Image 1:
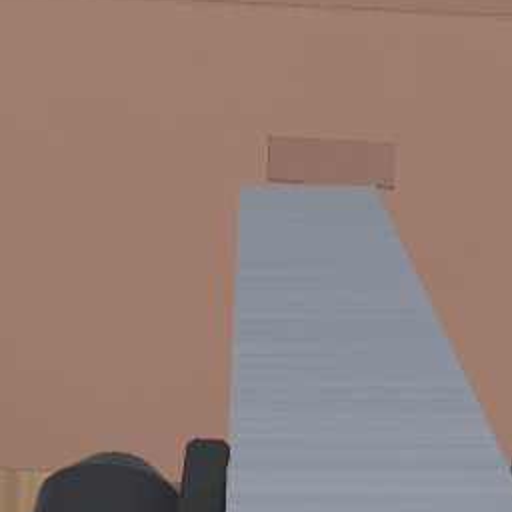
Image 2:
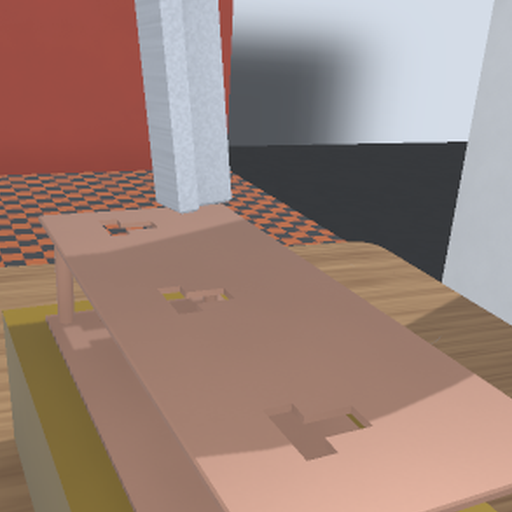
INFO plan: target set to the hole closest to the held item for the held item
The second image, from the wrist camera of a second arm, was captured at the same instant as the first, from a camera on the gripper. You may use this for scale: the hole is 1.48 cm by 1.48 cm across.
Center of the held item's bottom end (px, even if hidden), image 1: x=306, y=250
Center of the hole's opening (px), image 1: x=329, y=201
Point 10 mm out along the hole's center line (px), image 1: x=325, y=228
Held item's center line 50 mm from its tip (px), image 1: x=344, y=472
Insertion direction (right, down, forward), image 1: [0.09, -0.10, 0.99]
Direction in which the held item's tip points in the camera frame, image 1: [-0.02, -0.03, 1.00]
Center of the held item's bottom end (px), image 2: x=197, y=204
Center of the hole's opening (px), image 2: x=199, y=296
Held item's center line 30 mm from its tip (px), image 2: x=184, y=51
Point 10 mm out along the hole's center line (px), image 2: x=200, y=254
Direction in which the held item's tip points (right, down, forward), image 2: [0.05, 0.93, 0.35]
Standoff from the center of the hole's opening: 21.8 mm
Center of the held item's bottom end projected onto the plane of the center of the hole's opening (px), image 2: x=195, y=300
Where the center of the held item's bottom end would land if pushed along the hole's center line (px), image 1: x=317, y=187

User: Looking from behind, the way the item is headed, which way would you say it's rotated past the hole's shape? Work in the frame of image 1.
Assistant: Counterclockwise.

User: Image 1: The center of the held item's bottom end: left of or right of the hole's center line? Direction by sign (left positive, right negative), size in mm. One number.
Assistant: 1.6

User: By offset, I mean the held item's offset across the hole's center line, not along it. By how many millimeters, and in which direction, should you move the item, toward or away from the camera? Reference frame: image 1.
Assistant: 1.3 mm away from the camera

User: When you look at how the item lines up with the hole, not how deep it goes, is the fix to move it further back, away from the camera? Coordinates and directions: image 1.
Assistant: Yes

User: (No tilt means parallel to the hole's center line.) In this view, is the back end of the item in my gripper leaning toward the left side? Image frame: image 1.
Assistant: No

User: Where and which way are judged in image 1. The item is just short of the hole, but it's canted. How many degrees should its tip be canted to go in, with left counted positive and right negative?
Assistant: -5°

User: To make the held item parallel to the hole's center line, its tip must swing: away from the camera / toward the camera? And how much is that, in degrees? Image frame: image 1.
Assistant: Toward, 5°

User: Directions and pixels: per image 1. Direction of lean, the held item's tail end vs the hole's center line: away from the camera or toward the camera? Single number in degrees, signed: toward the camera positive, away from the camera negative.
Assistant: 5
